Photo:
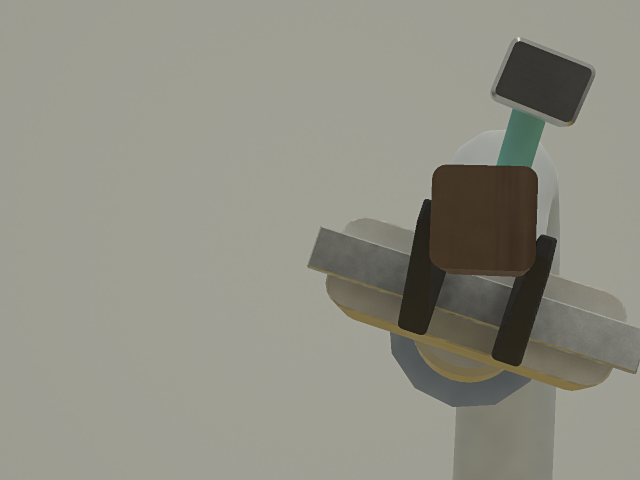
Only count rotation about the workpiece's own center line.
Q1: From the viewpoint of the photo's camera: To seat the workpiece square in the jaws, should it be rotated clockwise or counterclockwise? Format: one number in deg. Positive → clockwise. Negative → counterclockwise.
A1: 16
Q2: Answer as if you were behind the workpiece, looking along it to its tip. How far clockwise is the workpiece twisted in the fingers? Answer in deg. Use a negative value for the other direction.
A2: 16
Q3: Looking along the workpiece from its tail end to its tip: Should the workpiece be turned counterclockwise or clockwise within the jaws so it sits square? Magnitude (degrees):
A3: 16° counterclockwise
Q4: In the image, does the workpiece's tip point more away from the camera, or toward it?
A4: Toward
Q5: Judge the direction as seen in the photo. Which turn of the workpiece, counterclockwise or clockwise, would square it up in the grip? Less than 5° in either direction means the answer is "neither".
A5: Clockwise
